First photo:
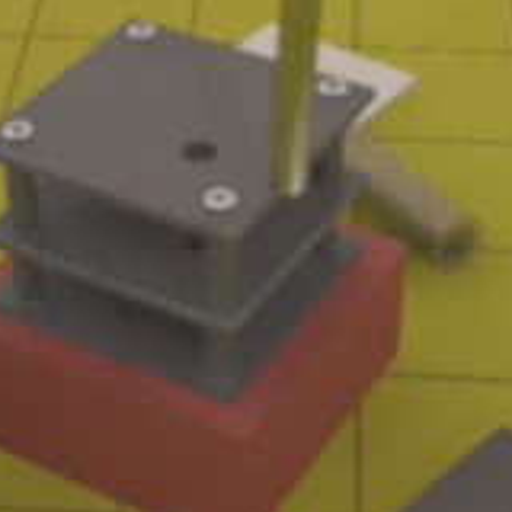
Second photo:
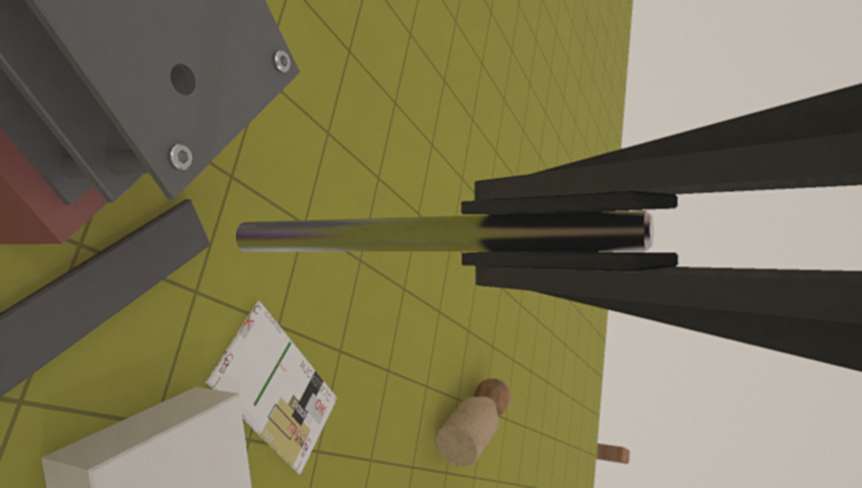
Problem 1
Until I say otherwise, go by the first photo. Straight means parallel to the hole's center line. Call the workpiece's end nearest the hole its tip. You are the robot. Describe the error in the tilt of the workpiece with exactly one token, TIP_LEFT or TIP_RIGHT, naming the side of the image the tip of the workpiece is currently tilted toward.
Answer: TIP_LEFT
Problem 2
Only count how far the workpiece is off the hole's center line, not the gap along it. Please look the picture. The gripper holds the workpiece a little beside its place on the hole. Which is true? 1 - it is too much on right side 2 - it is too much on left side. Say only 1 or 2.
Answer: 1
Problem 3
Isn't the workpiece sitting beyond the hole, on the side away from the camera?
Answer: No
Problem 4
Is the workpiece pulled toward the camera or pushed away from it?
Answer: pulled
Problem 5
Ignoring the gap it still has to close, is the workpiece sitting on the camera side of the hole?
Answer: Yes
